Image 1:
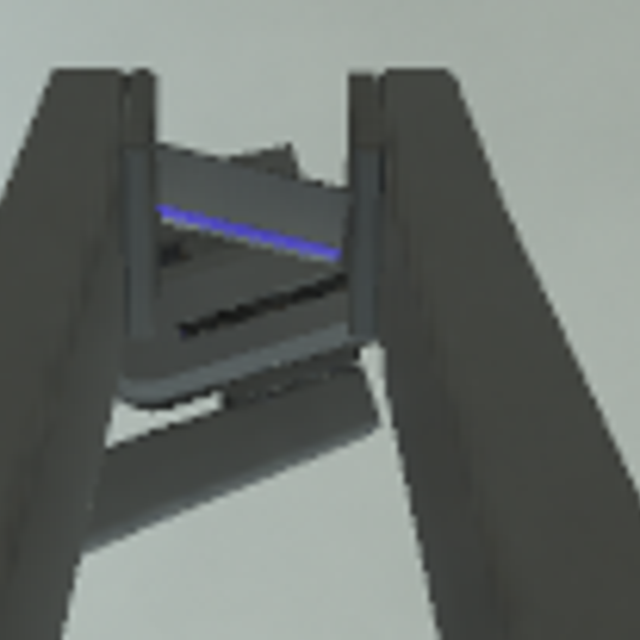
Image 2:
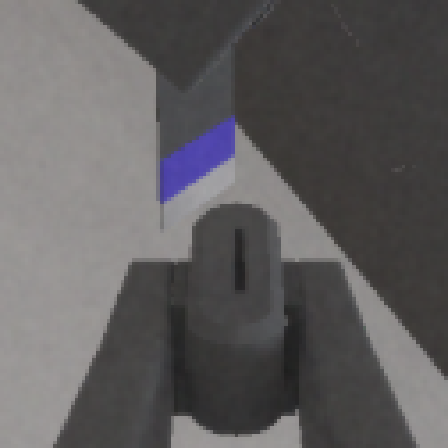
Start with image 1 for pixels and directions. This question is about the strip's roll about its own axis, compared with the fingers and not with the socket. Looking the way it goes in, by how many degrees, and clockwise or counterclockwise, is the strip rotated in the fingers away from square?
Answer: It's rotated 13.8° clockwise away from square.

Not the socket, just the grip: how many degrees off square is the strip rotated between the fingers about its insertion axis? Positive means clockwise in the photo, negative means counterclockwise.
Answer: 13.8°

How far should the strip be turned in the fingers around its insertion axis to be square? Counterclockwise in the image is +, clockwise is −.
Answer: 13.8°

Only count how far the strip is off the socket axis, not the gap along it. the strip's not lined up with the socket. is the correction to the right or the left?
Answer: to the right

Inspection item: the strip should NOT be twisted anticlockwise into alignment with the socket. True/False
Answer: False

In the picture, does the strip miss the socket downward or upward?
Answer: It misses upward in the picture.

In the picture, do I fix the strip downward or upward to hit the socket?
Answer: Fix it downward in the picture.

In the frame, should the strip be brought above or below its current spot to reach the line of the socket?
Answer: Below
